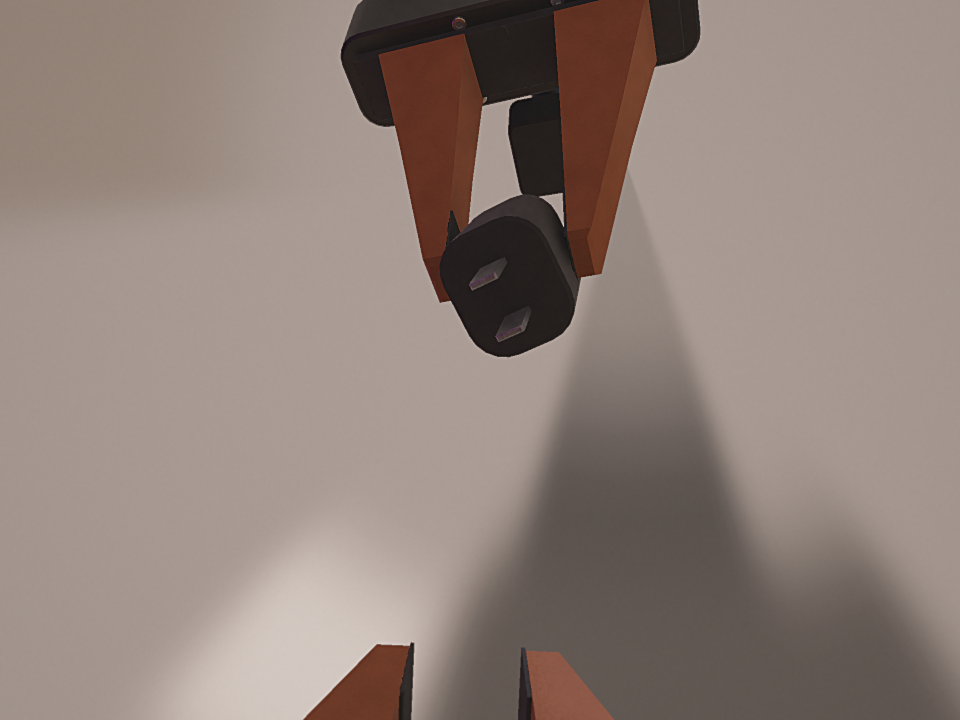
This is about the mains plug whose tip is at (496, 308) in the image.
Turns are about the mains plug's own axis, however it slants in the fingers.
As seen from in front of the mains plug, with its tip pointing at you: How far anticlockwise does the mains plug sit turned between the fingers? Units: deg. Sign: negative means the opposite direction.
+15
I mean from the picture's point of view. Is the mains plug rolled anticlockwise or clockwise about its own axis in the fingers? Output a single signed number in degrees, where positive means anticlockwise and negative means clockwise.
+15
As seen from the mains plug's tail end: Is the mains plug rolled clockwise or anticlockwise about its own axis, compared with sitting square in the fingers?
Clockwise
